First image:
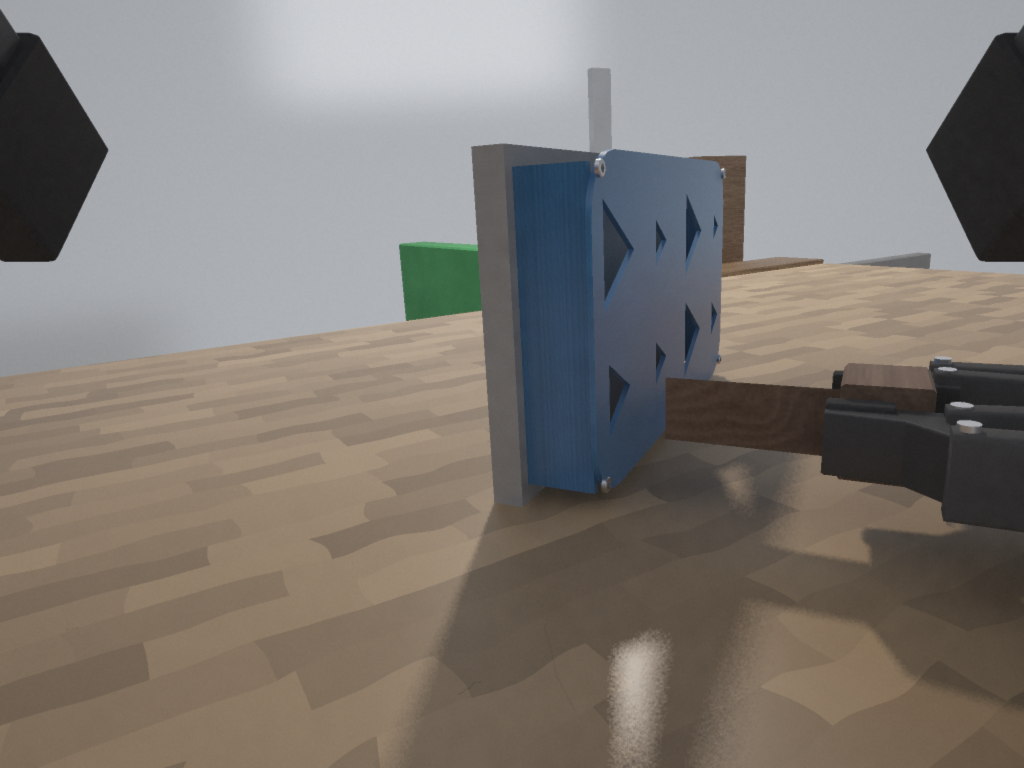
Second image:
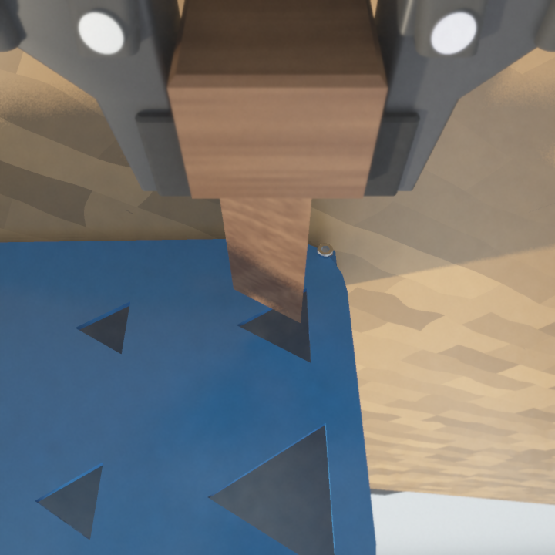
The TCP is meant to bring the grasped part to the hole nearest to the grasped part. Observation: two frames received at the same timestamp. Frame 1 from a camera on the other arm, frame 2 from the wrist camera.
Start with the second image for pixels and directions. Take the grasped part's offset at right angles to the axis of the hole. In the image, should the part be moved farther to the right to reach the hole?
Yes
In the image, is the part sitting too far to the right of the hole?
No
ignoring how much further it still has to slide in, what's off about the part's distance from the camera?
it's too far
